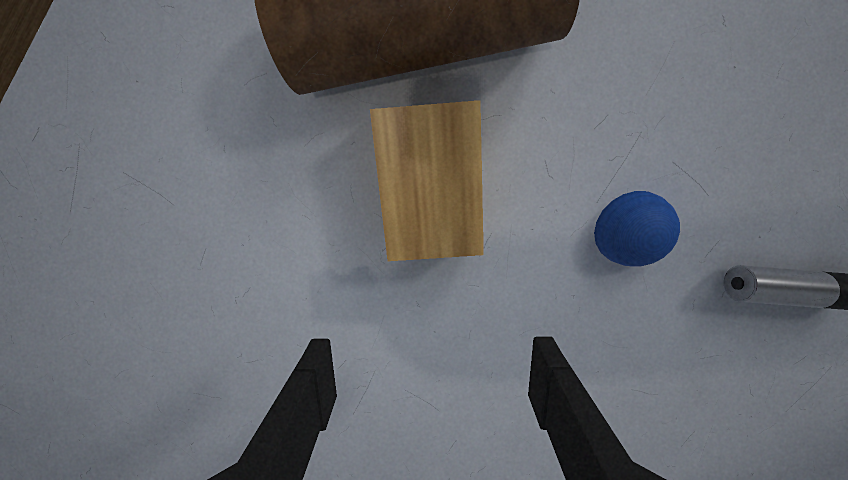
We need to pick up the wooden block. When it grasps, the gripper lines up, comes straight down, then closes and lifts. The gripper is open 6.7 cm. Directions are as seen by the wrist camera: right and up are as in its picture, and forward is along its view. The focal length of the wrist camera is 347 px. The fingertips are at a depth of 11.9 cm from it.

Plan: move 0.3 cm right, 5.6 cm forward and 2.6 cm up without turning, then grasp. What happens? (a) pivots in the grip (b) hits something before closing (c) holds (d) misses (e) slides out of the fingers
d

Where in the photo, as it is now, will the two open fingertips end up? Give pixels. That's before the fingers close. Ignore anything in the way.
[368, 276] and [501, 274]
